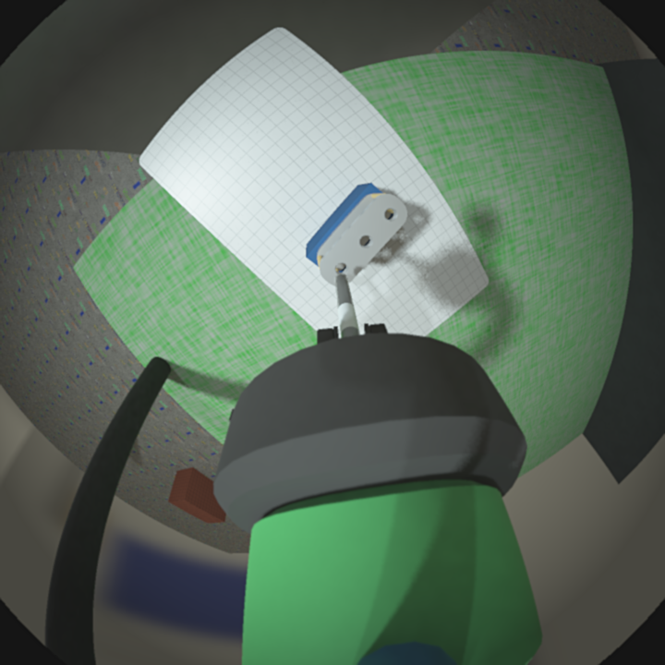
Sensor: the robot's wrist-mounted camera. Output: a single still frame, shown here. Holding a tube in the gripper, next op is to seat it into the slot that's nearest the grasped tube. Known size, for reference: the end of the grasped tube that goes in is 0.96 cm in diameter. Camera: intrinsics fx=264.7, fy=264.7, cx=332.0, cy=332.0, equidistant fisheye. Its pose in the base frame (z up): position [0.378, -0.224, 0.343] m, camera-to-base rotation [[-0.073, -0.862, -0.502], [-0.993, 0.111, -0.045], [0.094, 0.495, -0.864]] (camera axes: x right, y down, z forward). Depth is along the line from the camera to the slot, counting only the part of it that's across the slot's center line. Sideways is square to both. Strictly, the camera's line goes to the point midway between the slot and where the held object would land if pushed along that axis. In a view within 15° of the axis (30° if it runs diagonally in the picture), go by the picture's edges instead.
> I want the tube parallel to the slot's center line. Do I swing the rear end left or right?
Right

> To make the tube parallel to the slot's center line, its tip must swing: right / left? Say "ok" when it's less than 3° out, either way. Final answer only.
Left

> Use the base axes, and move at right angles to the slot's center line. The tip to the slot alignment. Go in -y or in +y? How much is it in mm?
-y, 4 mm

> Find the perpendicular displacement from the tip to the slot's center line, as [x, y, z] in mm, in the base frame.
[-1.6, -4.2, 0.0]

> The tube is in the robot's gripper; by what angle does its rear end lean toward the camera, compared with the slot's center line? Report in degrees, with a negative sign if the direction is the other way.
-1.5

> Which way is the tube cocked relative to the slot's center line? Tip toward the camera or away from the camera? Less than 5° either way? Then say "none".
none

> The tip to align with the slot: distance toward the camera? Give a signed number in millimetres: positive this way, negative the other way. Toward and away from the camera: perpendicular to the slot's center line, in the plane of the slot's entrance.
-3

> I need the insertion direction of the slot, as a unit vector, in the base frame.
[0.00, 0.00, -1.00]

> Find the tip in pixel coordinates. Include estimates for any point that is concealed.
(341, 278)

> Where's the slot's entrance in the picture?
(341, 269)

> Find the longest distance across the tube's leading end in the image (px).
12 px

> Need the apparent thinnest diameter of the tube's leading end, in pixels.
11 px

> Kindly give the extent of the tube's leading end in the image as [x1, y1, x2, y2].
[335, 273, 346, 283]

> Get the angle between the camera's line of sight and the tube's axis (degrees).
21.5°

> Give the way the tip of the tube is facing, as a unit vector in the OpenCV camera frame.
[-0.03, -0.54, 0.84]

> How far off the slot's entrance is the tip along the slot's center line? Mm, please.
Unclear from this far: probably 18 to 42 mm. A closer look would help.

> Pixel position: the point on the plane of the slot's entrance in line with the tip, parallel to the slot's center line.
(336, 267)

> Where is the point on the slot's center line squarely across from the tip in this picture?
(346, 280)
